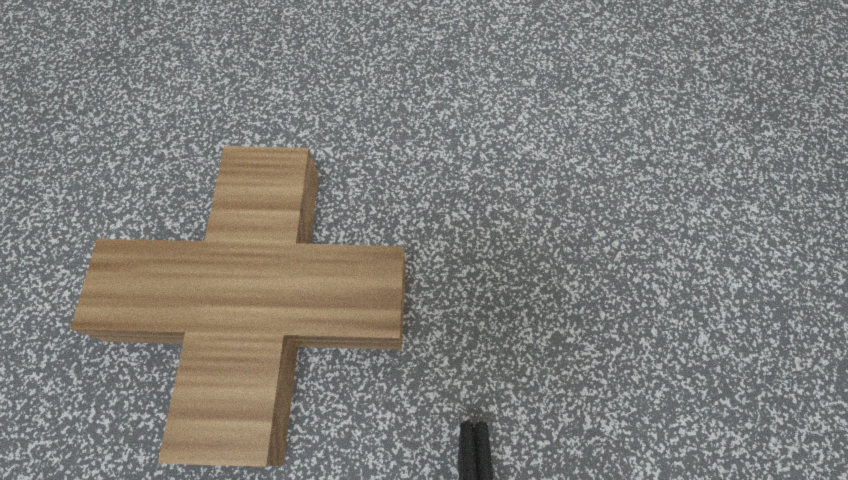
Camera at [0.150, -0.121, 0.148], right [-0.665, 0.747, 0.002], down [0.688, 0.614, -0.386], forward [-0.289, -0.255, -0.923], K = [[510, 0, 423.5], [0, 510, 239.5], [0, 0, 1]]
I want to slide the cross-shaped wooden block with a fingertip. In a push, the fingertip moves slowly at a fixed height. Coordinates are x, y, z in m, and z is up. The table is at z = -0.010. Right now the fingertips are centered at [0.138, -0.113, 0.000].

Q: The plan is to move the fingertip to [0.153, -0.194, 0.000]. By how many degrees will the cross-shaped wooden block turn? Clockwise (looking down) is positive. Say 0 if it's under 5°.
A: 0
